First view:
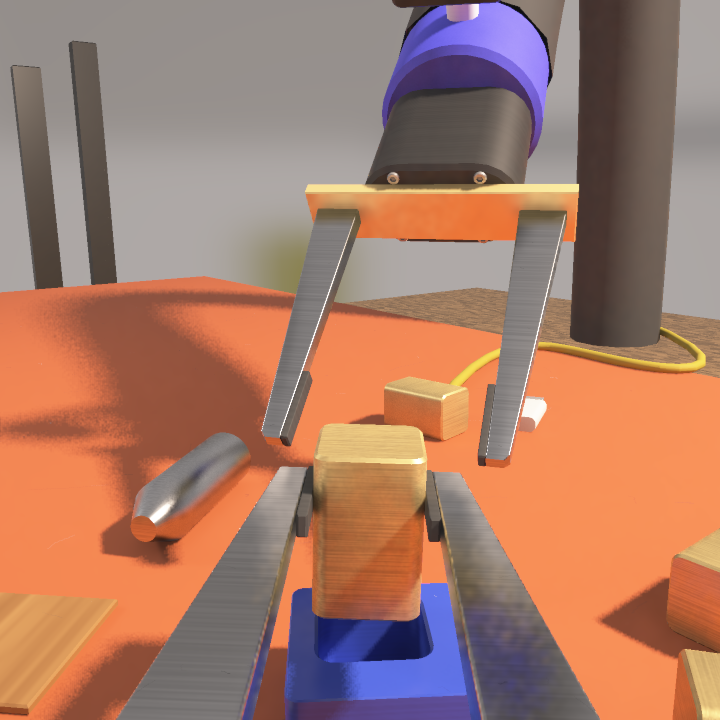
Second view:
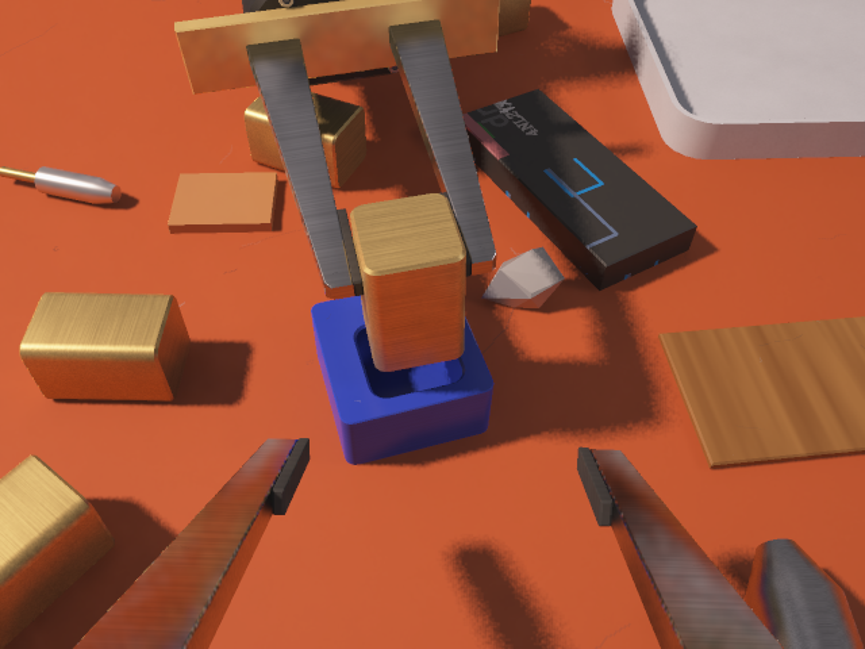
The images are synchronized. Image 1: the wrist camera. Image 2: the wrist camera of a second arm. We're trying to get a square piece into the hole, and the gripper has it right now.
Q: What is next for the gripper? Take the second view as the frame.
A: Swing the square piece's upper end 2° right, pivoting on its tip. Roll it 4° counterclockwise, as seen from its upper end. Move the square piece 1.2 mm left. Then push it straight in.
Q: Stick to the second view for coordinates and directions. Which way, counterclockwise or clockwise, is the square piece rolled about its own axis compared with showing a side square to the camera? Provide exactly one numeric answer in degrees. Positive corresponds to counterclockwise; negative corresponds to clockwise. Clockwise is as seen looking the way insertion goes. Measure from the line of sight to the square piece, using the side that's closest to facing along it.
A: 9
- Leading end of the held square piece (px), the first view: x=366, y=592
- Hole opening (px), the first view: x=371, y=625
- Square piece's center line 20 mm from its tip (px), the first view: x=368, y=516
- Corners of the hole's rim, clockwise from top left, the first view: x=318, y=598, x=418, y=594, x=433, y=656, x=317, y=661
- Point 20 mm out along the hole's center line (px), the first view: x=370, y=550
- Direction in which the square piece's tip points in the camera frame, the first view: [-0.03, 0.97, 0.22]
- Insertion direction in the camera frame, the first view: [0.01, 0.97, 0.22]
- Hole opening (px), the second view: x=408, y=352
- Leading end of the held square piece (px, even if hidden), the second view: x=412, y=332
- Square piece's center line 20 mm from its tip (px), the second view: x=409, y=283
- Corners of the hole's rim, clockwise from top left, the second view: x=352, y=328, x=438, y=309, x=466, y=378, x=375, y=399
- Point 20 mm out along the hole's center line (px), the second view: x=408, y=306
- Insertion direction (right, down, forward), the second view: [-0.02, 0.65, 0.76]
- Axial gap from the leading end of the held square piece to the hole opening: 8.8 mm
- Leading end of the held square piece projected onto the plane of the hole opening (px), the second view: x=412, y=352
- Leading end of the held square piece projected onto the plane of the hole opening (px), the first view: x=366, y=625
